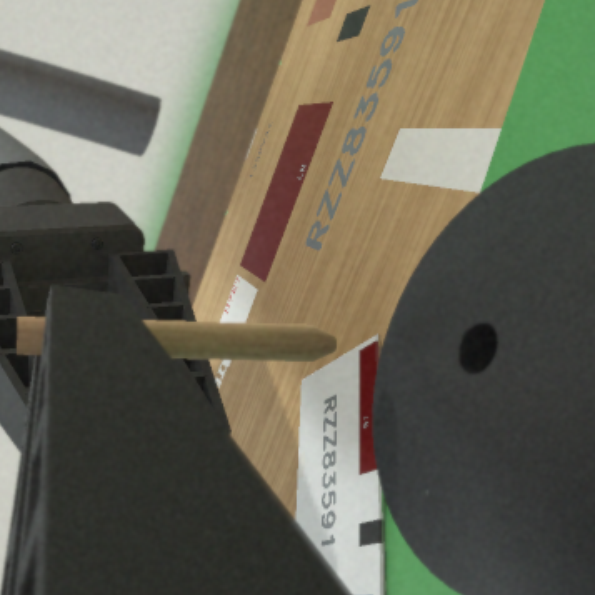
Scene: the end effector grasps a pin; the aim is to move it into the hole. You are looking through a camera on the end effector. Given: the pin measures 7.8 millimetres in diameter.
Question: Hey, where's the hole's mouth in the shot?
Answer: (476, 348)
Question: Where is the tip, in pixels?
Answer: (333, 343)
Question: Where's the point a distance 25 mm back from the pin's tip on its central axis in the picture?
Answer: (214, 340)
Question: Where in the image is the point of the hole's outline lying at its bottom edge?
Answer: (468, 373)
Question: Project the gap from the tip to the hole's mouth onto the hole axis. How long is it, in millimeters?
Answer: 10.8 mm
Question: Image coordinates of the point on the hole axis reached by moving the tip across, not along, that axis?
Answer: (418, 330)
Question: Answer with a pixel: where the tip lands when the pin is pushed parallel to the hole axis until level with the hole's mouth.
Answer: (380, 358)
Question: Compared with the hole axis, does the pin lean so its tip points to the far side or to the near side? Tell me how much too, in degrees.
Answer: 1.0° to the near side
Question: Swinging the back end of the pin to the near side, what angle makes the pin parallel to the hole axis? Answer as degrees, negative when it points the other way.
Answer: 1.0
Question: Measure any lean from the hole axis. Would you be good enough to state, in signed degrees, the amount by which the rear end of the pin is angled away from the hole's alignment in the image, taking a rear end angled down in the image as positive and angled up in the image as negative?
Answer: +14.9°
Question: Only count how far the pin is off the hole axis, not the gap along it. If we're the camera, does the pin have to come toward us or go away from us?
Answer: toward us
